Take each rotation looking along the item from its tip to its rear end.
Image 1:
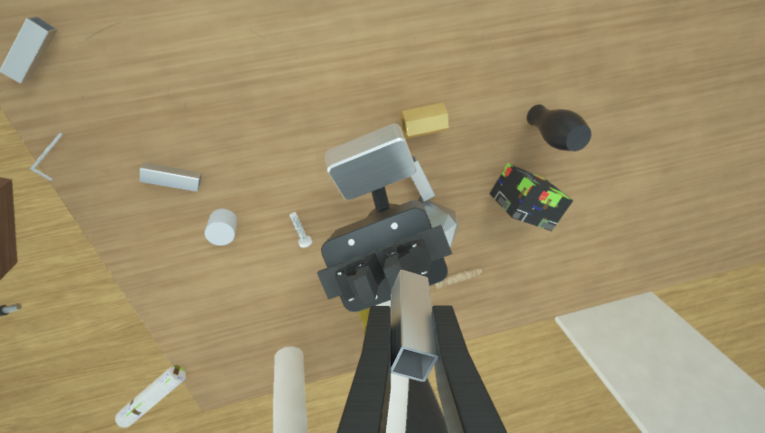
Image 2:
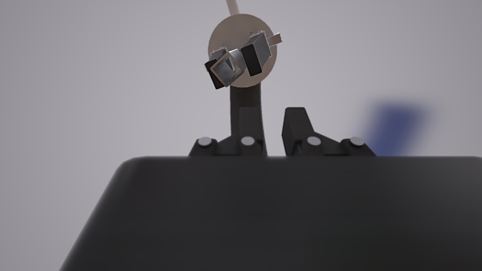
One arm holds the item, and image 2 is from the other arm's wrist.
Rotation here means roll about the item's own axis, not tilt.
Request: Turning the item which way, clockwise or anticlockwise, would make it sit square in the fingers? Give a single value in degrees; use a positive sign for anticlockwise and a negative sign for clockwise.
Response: -20
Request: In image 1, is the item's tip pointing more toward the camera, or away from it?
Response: away
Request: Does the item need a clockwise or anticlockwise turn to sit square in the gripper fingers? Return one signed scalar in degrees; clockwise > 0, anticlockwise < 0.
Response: 20
